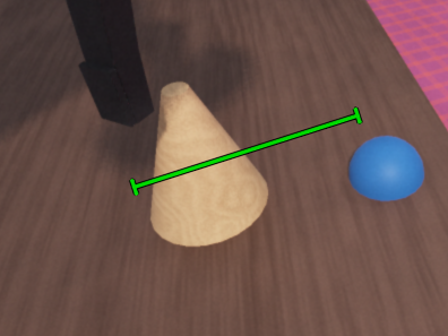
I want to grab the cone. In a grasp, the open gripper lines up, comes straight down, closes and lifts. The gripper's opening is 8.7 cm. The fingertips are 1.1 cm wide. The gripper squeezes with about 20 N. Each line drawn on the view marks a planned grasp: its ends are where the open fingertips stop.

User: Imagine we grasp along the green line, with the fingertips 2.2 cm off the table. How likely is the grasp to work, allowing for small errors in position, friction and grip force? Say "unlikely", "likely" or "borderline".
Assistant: likely
